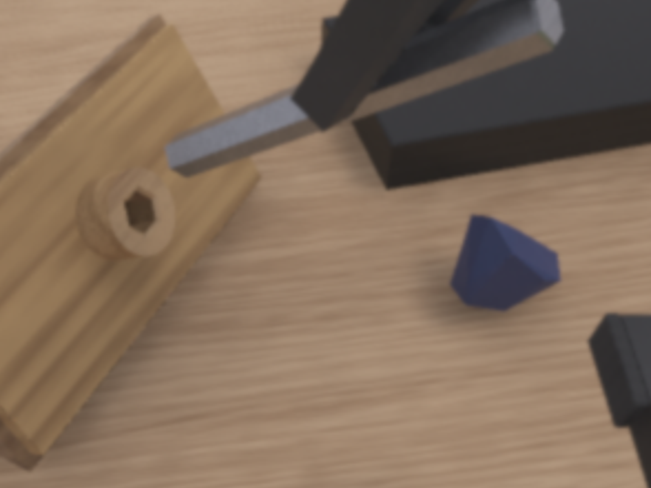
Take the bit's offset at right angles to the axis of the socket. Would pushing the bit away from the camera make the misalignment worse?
No
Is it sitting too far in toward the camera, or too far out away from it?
Too far in toward the camera
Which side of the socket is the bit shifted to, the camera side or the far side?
The camera side, 6.5 mm.
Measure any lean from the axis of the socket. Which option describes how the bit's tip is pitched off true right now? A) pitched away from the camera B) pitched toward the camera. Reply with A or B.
A
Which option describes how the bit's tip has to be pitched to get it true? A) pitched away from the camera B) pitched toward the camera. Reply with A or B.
B
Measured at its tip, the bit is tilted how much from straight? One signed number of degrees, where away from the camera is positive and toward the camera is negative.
+1.6°
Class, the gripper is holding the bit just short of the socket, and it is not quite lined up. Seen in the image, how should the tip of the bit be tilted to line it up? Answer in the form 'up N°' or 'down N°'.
up 4.1°
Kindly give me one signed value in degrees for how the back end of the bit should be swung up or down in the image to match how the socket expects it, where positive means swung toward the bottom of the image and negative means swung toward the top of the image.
+4.1°
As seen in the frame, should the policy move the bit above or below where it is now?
Below
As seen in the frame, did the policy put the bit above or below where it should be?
Above
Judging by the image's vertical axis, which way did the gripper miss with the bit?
Up
